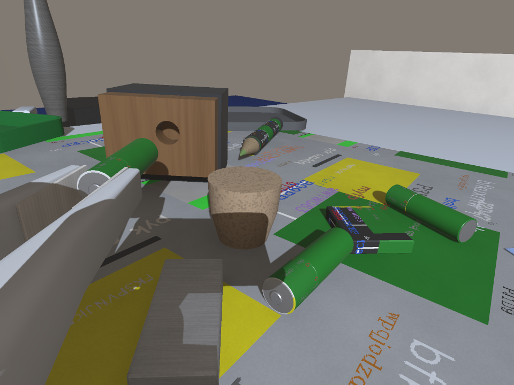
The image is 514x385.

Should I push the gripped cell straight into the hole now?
Yes. It's lined up and straight, so guide it straight in.
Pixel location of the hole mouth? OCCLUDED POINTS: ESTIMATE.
(167, 133)
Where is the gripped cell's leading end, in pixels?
(144, 151)
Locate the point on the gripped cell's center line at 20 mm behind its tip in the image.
(128, 164)
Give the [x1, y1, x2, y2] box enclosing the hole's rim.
[155, 120, 179, 144]
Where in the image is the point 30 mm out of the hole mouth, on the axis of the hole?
(152, 145)
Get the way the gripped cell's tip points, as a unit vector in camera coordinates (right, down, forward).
[0.01, -0.39, 0.92]
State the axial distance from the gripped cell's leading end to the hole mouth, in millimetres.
42.8 mm
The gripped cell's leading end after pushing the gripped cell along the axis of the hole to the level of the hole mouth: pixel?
(167, 133)
